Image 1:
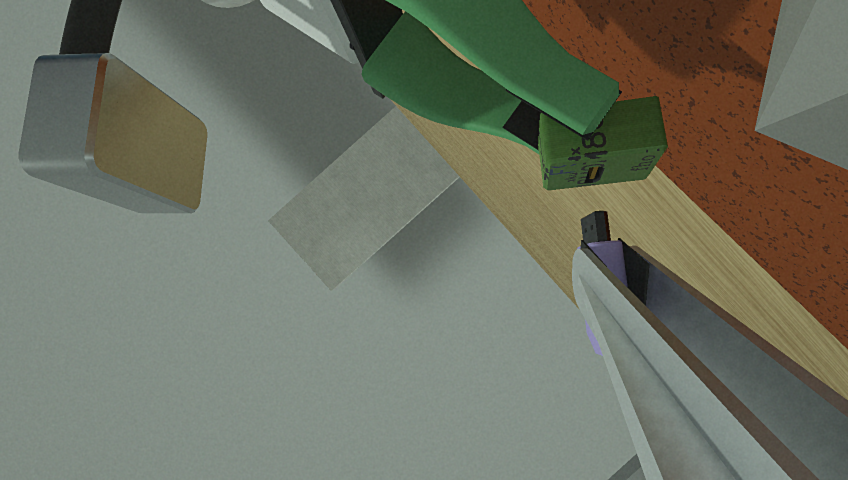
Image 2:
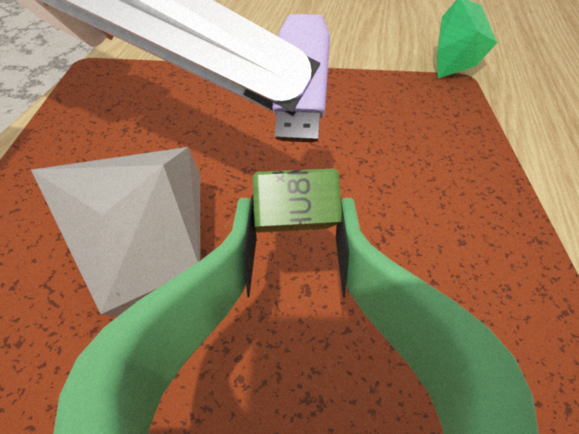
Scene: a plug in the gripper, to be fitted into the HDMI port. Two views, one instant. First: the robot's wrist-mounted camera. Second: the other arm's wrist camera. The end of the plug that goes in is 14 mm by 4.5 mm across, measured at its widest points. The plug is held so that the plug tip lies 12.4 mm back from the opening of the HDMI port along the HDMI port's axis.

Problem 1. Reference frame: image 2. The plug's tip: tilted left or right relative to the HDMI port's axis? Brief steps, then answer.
Tip at [296, 140]
30 mm back along its center line: [303, 52]
If it were straight, that would be at [291, 52]
The difference has a component of 11.9 px right
At about 3.0 px/mm, that's 11.9 / 3.0 = 4.0 mm
Its tail end leans asin(4.0 / 30) = 8° that way, so its tip points left
So: Left
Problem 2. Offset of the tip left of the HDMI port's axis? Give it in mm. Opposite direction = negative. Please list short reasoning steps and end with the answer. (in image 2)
Tip at [296, 140], HDMI port at [298, 178]
Gap along the axis ≈ 12.4 mm
Pushed straight in, it lands at [299, 177]
Its miss has a component of 0.6 px right
Scale that way ≈ 3.08 px/mm
Offset = 0.6 / 3.08 = 0.2 mm
So: -0.2
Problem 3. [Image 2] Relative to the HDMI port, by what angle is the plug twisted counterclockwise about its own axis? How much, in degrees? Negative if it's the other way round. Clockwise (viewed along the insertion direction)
-9
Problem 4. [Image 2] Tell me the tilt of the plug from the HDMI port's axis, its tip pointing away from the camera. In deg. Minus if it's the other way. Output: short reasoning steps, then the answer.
Tip at [296, 140]
30 mm back along its center line: [303, 52]
If it were straight, that would be at [291, 52]
The difference has a component of 0.7 px farther from the camera
At about 1.42 px/mm, that's 0.7 / 1.42 = 0.5 mm
Its tail end leans asin(0.5 / 30) = 1° that way, so its tip points closer to the camera
So: -1
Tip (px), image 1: [594, 214]
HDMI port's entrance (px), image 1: [594, 175]
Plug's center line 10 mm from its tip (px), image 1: [598, 247]
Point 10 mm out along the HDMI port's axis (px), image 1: [598, 206]
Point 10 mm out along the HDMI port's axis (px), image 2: [296, 148]
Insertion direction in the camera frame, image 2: [0.06, 0.99, -0.09]
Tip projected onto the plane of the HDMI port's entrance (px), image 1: [588, 175]
